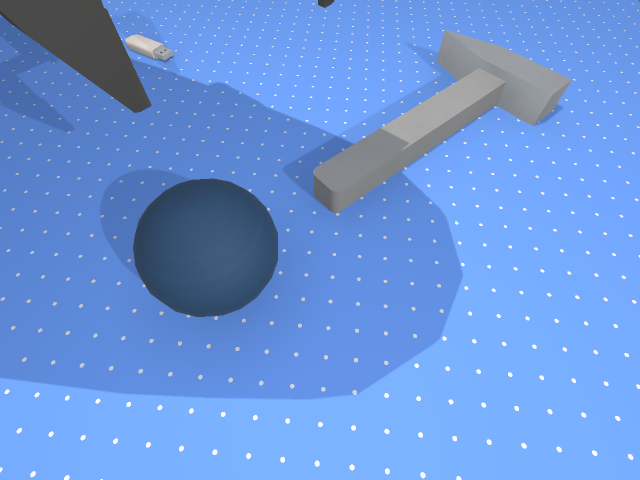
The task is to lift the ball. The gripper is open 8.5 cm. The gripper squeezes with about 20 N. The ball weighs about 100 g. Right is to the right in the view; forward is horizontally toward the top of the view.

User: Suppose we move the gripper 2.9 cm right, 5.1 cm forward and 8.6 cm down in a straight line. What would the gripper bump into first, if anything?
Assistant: Nothing
